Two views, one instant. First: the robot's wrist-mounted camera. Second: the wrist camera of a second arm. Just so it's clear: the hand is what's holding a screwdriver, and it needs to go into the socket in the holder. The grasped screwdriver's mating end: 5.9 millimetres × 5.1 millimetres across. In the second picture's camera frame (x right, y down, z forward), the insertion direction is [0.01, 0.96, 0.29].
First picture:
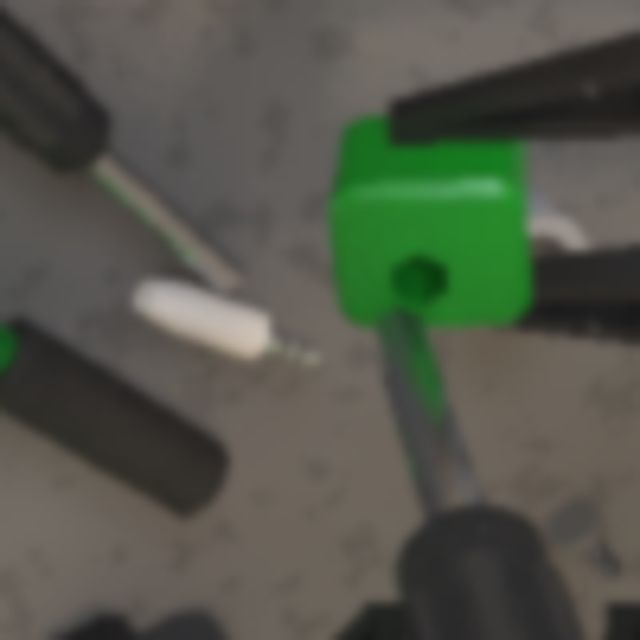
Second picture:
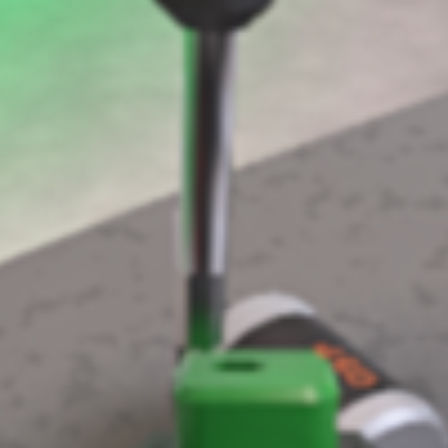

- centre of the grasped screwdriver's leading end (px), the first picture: (397, 328)
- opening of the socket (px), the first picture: (419, 280)
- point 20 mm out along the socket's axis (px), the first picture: (411, 396)
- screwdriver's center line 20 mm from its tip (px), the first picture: (429, 434)
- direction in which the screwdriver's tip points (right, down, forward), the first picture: [-0.23, -0.61, 0.75]
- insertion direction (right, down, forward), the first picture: [-0.03, -0.68, 0.73]
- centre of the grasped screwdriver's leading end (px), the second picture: (199, 344)
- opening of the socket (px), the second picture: (238, 366)
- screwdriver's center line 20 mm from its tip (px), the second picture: (205, 182)
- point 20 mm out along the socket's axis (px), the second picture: (236, 195)
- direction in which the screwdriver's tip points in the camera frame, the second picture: [-0.06, 0.87, 0.48]
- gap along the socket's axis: 2.1 mm
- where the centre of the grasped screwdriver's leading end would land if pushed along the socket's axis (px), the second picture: (199, 361)
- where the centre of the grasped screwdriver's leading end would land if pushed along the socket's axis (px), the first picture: (398, 317)
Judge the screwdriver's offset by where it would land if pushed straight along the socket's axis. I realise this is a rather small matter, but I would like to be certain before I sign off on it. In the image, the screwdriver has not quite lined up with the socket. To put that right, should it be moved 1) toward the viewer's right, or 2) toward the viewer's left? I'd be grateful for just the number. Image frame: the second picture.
1
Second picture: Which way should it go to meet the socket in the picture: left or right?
Right
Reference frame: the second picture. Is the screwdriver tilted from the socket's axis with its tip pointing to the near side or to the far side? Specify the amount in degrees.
12 deg to the far side
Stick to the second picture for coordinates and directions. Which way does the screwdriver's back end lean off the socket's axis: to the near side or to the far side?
near side
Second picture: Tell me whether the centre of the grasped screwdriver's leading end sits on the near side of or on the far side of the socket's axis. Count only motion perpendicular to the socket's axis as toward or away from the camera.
far side
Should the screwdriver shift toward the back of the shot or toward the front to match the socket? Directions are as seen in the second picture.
Toward the front
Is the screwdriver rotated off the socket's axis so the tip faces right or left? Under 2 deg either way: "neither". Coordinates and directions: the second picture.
left
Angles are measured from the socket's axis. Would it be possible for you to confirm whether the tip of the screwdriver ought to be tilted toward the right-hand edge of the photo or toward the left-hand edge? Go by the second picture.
It ought to be tilted toward the right-hand edge.
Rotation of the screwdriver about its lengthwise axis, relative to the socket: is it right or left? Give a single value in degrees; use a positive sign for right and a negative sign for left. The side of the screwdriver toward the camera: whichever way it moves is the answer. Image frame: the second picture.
-2
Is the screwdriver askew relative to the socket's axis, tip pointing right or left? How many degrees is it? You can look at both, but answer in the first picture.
11 deg left
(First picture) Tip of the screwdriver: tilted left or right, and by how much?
Left by 11°
